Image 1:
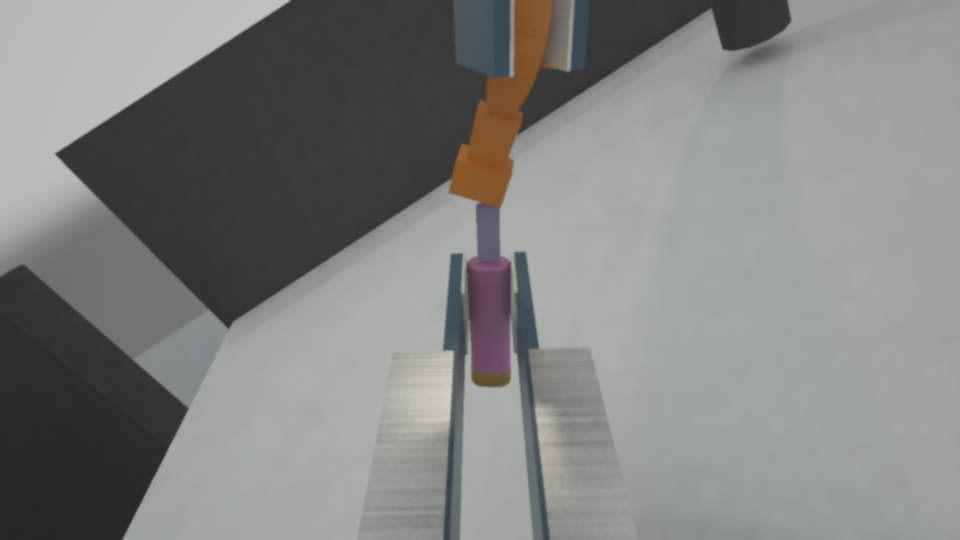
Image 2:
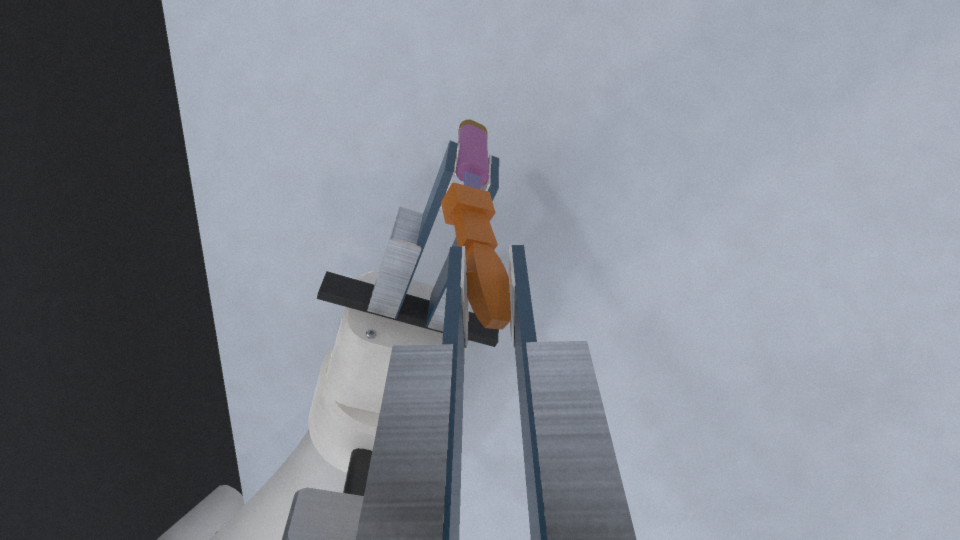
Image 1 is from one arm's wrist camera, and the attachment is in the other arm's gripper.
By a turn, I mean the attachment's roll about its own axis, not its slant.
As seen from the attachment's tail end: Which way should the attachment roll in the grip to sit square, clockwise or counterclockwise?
Counterclockwise
